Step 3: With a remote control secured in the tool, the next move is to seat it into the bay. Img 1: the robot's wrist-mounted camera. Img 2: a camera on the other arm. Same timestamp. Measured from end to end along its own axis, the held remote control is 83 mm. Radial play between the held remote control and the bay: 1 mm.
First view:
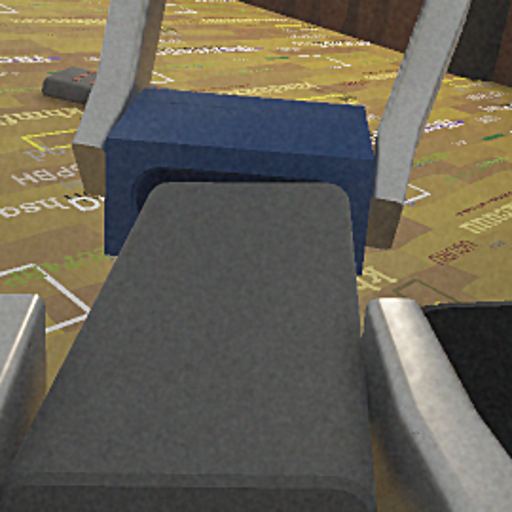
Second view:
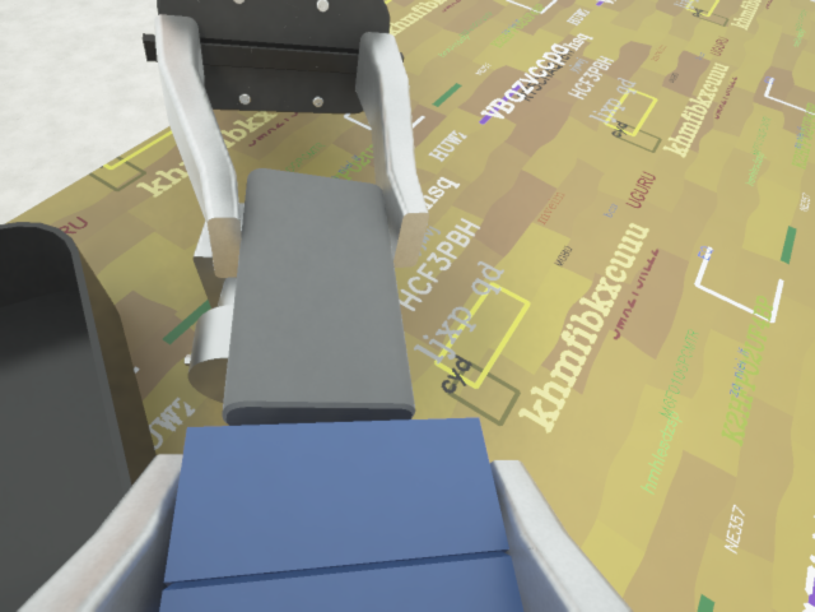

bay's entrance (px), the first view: (236, 208)
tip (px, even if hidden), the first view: (248, 208)
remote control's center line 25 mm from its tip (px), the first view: (236, 266)
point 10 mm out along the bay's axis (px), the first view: (231, 228)
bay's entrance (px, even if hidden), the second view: (336, 450)
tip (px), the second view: (323, 419)
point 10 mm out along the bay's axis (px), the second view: (335, 411)
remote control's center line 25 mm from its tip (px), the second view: (320, 331)
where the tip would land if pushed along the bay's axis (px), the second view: (323, 445)
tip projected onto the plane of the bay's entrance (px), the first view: (251, 196)

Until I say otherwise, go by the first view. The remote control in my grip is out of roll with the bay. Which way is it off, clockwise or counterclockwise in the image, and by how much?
Counterclockwise, by 5°.

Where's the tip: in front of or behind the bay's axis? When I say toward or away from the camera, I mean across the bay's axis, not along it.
in front

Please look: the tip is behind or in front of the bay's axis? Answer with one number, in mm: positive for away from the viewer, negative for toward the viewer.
-4

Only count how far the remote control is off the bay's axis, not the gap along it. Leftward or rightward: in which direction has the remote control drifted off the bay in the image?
Rightward

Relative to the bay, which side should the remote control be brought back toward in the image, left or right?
Left

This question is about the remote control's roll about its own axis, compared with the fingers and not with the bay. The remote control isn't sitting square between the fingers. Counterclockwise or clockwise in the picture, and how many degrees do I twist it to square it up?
Clockwise, 5°
